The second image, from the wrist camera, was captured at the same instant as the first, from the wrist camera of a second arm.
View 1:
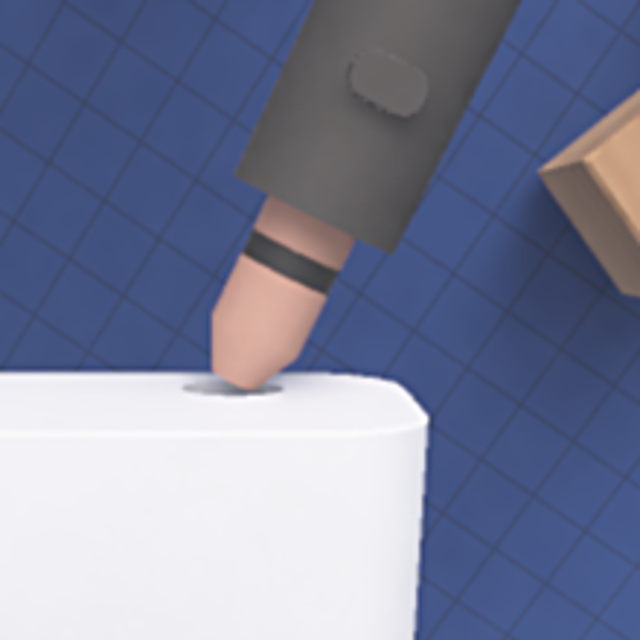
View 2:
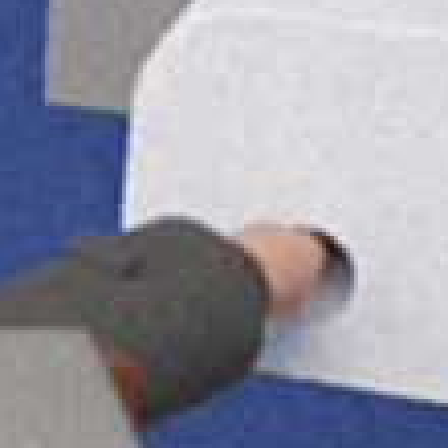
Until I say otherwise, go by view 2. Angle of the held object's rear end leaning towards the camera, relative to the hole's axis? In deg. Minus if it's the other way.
-8

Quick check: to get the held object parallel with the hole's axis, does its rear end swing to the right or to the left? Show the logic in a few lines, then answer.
Tip at (302, 254)
10 mm back along its center line: (196, 301)
If it were straight, that would be at (267, 320)
The difference has a component of 72.3 px to the left
At about 17.97 px/mm, that's 72.3 / 17.97 = 4.0 mm
Its rear end leans asin(4.0 / 10) = 24° that way, so its tip points to the right
Answer: right

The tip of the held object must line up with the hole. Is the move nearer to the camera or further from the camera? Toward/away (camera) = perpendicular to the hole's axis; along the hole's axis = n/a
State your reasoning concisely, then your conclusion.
View 2: tip at (302, 254), hole at (301, 275)
View 1: tip at (233, 380), hole at (232, 388)
Let g be the gap along the axis, d the offset away from view 2's camera, and s the offset to the right in view 2
s ≈ -0.5 mm
In view 2 it looks -1.2 mm out along the axis: 0.42 g + 0.91 d = -1.2
In view 1 it looks 0.5 mm out along the axis: 0.99 g + 0.14 d + 0.04 s = 0.5
Solving: g = 0.8 mm, d = -1.7 mm
Answer: further

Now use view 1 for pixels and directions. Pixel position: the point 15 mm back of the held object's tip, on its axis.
(345, 148)

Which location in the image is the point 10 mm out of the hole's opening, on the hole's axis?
(236, 223)

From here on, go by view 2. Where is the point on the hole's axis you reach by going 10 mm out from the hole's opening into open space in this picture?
(266, 342)

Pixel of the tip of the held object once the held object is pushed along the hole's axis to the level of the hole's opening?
(305, 249)

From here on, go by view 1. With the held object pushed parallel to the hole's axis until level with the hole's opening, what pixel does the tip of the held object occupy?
(233, 392)

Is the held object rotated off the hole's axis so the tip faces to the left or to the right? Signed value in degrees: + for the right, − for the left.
-25

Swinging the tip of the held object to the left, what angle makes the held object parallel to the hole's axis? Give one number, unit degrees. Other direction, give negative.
-25
